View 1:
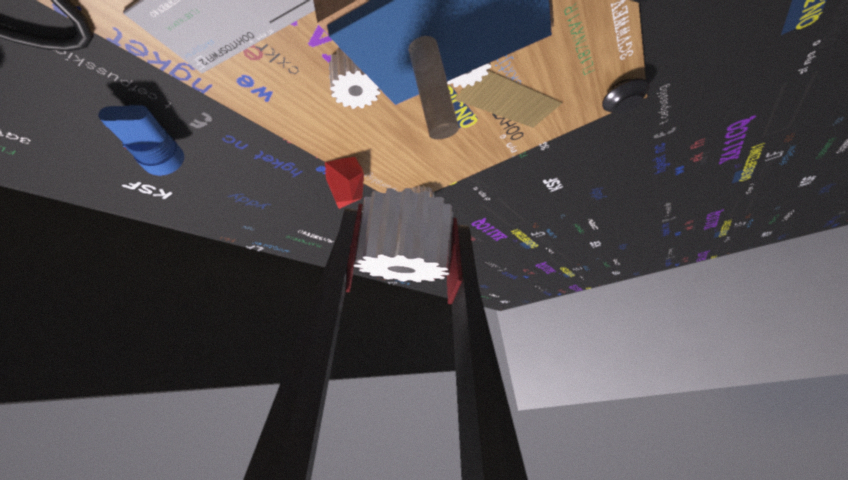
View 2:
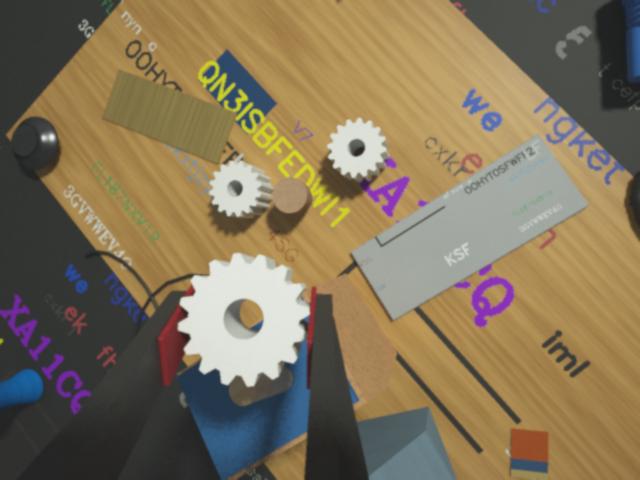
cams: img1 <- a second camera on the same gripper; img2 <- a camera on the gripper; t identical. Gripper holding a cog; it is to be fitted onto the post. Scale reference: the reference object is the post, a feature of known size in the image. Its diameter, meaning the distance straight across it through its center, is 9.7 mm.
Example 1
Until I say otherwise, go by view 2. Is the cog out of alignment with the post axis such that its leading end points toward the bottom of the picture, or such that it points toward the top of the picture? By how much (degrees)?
Up, 7°

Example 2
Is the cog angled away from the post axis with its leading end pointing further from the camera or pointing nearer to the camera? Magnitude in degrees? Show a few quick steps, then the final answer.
If it were straight, the cog would be seen about 26° from end-on
It's seen about 9° from end-on
Its tail end leans 26 - 9 = 17° nearer to the camera, so its leading end points further from the camera
So: Further, 17°

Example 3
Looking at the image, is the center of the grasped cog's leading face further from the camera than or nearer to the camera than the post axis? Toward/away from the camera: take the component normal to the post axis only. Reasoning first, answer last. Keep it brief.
View 2: leading end at (256, 312), post at (242, 390)
View 1: leading end at (408, 208), post at (443, 131)
Let g be the gap along the axis, d the offset away from view 2's camera, and s the offset downward in view 2
s ≈ -22.3 mm
In view 2 it looks -9.0 mm out along the axis: 0.48 g + 0.87 d + 0.13 s = -9.0
In view 1 it looks 22.4 mm out along the axis: 0.89 g + 0.08 d - 0.45 s = 22.4
Solving: g = 15.3 mm, d = -15.4 mm
So: Nearer

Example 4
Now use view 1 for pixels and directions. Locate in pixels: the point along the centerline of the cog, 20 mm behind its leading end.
(402, 262)

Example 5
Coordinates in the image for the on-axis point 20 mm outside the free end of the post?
(458, 190)

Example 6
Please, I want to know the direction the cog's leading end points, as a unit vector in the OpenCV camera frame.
[0.08, -0.94, 0.34]

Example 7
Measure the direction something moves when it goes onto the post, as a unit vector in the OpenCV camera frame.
[-0.21, -0.95, 0.21]

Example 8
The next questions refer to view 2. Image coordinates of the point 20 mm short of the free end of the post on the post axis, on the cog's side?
(209, 399)

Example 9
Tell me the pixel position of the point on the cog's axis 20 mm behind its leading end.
(245, 318)

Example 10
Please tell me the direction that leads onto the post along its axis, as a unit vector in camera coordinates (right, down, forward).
[0.32, 0.15, 0.94]

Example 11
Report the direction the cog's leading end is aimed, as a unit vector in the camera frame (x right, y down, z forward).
[0.01, 0.08, 1.00]

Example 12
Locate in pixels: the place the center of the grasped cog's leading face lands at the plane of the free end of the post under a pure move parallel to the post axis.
(277, 313)

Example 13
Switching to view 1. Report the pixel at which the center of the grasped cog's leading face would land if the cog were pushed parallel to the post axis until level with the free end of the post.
(399, 170)

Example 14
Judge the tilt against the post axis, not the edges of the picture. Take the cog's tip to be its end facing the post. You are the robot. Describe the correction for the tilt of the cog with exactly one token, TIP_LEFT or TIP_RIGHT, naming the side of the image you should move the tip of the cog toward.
TIP_LEFT

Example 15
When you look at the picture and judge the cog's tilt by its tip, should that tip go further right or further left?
The tip should go further left.

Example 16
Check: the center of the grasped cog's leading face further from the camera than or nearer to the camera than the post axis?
Further
